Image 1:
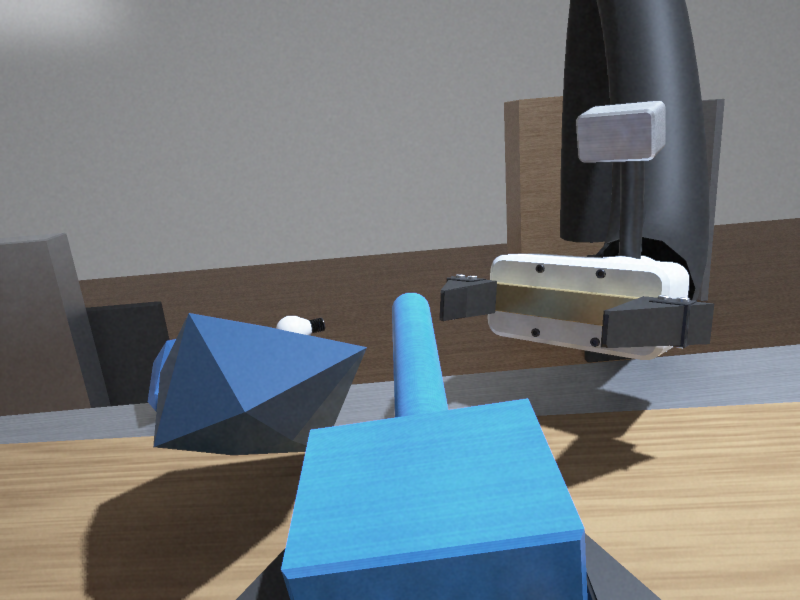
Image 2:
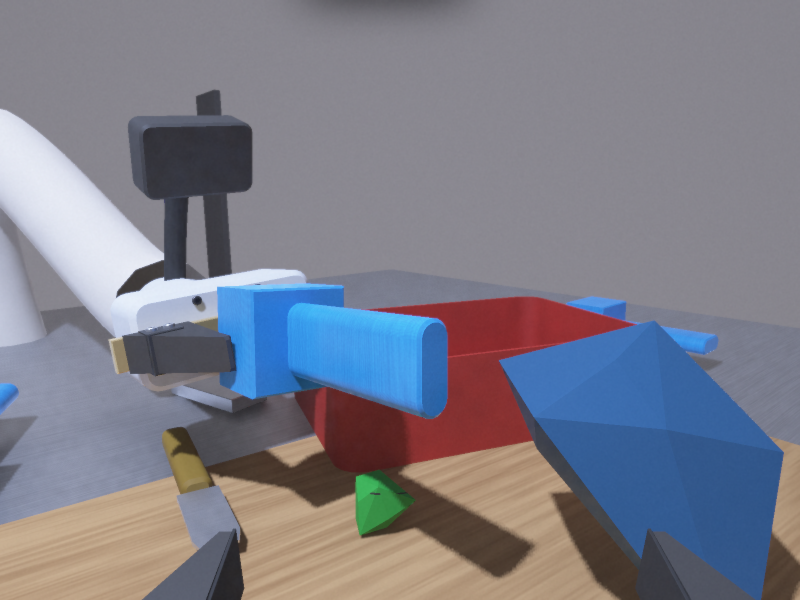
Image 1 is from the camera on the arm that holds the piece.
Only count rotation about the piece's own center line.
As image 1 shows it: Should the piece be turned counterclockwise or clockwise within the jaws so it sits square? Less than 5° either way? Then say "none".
Clockwise
